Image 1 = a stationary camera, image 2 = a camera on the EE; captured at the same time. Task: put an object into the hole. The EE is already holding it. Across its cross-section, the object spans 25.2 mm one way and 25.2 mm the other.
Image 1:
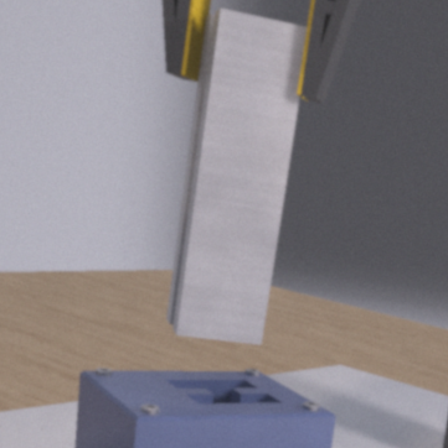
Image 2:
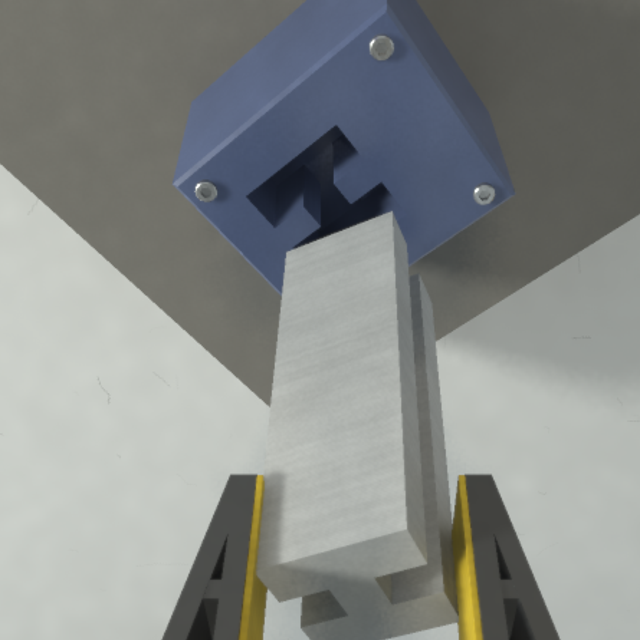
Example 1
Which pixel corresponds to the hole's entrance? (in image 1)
(223, 391)

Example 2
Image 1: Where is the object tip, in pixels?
(212, 331)

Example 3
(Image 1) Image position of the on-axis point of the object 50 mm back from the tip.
(236, 165)

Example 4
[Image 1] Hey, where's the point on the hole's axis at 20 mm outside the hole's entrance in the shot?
(230, 325)

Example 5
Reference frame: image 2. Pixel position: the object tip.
(361, 278)

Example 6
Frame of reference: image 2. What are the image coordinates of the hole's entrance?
(327, 205)

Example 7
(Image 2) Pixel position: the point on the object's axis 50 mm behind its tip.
(361, 426)

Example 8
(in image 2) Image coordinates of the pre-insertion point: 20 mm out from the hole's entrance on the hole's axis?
(328, 250)

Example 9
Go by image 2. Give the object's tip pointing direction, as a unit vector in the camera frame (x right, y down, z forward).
[0.00, -0.74, 0.67]

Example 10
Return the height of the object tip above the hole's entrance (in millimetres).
16 mm

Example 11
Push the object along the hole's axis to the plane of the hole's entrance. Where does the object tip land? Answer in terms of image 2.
(358, 243)

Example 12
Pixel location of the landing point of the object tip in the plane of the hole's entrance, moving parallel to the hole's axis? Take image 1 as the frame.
(207, 380)

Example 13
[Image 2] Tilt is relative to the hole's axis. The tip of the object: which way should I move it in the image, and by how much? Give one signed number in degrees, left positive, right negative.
2°

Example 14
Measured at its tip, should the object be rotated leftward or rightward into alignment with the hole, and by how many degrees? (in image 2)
Leftward, 2°

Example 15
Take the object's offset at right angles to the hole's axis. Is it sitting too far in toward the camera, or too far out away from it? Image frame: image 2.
Too far out away from it

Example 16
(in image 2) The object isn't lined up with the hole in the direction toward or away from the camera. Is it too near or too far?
Too far

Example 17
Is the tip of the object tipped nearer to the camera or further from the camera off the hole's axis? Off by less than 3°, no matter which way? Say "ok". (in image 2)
ok

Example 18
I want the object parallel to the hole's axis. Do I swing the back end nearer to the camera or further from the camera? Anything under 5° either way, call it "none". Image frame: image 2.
none

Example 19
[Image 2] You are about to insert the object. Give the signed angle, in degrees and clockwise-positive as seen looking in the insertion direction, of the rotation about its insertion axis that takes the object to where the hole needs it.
-14°

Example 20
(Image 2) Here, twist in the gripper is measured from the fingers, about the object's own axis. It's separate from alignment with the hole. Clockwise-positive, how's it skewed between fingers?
-23°

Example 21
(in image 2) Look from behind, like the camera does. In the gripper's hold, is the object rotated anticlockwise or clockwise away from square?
It's rotated anticlockwise by 23 degrees.

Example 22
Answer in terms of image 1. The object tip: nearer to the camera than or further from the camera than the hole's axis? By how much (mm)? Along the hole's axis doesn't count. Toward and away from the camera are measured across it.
Further, 11 mm

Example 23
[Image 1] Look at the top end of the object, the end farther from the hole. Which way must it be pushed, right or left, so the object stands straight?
Left

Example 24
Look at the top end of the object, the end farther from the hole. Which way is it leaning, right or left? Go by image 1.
Right

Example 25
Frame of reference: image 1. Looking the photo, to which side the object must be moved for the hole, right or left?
Right

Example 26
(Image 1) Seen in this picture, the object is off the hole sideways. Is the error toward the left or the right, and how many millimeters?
Toward the left, 5 mm
